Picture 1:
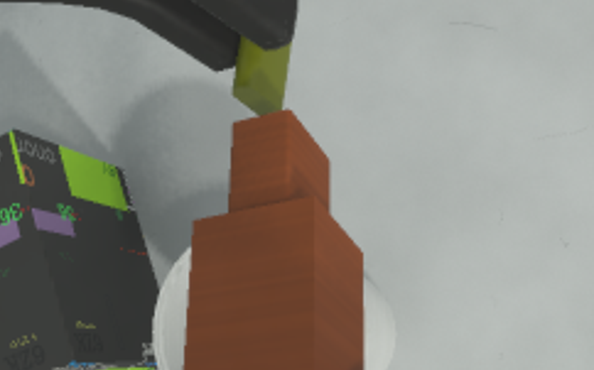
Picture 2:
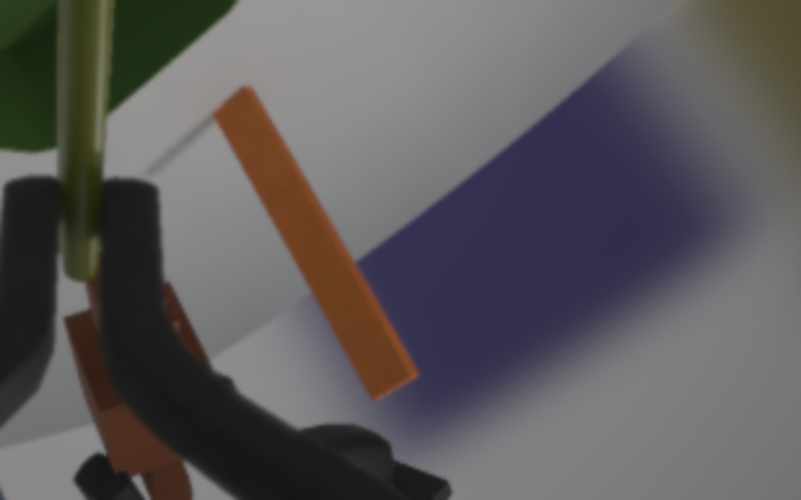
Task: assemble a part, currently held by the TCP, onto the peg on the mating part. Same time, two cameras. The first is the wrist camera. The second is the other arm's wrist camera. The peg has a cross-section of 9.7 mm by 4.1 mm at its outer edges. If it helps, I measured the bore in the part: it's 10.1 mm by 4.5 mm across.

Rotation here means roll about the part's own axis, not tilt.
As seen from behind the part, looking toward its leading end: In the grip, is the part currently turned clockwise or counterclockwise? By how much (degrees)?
Counterclockwise, 25°

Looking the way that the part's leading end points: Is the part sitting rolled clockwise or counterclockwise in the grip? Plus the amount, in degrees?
Counterclockwise, 25°
